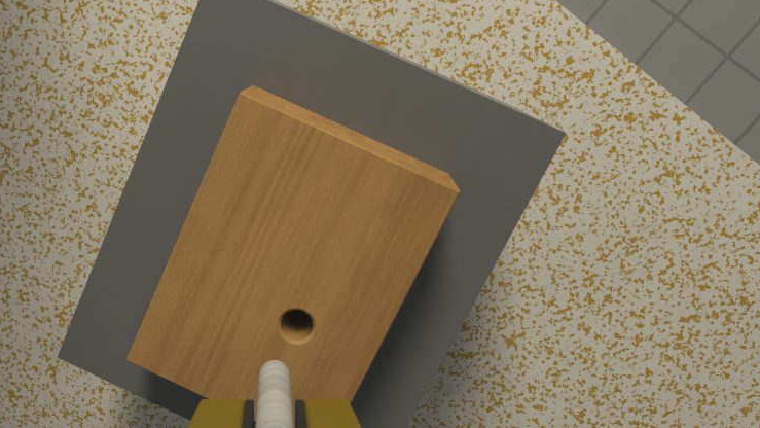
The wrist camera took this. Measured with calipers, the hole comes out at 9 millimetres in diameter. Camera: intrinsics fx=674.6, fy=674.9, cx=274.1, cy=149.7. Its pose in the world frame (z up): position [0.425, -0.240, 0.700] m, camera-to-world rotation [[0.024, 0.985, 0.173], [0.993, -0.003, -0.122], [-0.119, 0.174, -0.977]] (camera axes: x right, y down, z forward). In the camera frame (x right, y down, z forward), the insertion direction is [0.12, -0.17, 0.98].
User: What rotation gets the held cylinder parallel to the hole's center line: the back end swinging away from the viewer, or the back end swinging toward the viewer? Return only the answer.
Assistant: away

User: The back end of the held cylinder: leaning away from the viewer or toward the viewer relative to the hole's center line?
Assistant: toward

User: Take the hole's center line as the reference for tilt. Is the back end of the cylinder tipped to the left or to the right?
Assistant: right

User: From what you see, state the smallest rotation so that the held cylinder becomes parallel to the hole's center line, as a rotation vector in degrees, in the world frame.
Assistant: [7, 10, 0]

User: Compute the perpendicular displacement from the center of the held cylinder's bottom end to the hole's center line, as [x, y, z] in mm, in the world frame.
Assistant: [0.1, 2.8, 0.0]

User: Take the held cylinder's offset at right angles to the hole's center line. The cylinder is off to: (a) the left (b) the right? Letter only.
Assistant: a

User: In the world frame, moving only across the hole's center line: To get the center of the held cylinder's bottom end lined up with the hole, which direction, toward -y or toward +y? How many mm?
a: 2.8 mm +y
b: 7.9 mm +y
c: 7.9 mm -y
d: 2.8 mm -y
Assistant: a

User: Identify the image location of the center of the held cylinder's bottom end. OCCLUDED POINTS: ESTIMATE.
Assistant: [274, 375]

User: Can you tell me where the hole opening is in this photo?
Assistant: [296, 326]

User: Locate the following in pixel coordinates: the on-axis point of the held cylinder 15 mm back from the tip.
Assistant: [274, 399]

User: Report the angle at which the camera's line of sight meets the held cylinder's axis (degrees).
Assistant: 18.5

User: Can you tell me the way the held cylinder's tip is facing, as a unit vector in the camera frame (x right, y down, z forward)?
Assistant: [0.00, 0.00, 1.00]

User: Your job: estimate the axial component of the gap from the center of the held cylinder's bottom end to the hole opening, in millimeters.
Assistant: 27.6

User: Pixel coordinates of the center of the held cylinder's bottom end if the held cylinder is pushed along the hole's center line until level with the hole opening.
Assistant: [286, 325]
